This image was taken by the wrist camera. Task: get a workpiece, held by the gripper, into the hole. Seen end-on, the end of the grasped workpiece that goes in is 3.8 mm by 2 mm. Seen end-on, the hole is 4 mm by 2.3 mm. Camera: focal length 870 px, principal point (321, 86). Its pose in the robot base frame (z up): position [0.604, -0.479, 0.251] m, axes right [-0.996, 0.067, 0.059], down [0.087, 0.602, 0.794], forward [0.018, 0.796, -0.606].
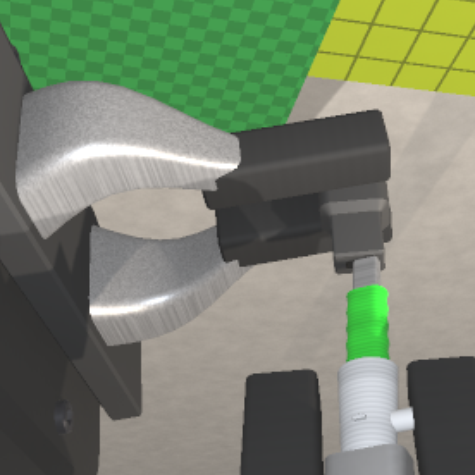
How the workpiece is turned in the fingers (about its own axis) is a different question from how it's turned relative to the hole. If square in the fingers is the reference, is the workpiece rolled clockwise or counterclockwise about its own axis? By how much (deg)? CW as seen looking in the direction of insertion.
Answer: Can't tell exactly from this view: somewhere between 6.0° clockwise and 25.0° counterclockwise. A closer look or another angle would help.
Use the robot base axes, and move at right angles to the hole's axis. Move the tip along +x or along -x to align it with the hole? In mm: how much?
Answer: 1.0 mm +x
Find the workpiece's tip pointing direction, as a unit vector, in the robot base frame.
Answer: [-0.07, 0.25, -0.97]
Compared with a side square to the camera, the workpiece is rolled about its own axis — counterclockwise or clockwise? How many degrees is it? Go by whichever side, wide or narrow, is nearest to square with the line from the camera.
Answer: Hard to tell from this view: probably between 6.0° clockwise and 25.0° counterclockwise. I'd look again from closer, or from another side.
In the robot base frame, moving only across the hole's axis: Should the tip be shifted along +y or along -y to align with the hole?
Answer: +y
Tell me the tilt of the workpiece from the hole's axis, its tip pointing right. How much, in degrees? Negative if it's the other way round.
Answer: 4.0
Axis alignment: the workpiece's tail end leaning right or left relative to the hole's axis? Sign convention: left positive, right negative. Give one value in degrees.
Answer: 4.0
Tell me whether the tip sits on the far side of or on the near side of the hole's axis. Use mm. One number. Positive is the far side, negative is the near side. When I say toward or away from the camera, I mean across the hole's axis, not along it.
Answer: -1.0
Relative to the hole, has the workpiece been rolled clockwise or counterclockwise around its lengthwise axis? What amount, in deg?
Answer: Hard to tell from this view: probably between 4.0° clockwise and 28.0° counterclockwise. I'd look again from closer, or from another side.
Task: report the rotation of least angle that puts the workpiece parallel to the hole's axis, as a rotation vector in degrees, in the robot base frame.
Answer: [-11, -4, 0]
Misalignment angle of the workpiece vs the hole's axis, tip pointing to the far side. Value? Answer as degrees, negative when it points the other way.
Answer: 10.8
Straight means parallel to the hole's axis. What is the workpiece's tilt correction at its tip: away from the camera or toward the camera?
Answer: The tip needs 10.8° toward the camera.
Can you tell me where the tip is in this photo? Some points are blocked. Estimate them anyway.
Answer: (366, 262)
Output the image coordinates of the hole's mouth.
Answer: (359, 264)
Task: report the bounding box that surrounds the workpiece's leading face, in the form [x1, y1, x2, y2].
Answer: [352, 254, 381, 269]
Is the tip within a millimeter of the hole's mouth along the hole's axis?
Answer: yes
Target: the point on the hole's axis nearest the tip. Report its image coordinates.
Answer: (359, 266)
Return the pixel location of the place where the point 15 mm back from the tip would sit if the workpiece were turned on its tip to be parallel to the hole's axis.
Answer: (376, 362)
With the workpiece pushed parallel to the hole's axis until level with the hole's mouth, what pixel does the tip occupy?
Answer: (366, 260)
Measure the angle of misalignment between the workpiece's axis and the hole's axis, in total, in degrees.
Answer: 11.5
